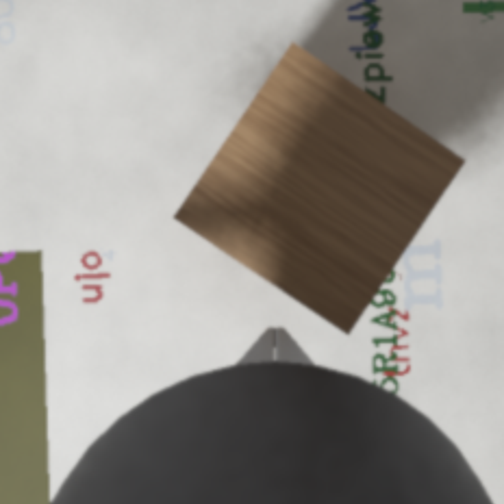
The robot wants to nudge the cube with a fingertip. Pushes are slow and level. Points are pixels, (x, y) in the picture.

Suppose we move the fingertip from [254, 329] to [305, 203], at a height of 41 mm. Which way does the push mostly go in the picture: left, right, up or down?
up

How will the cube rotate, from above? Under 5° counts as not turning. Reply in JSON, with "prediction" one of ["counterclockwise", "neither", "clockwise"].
{"prediction": "neither"}
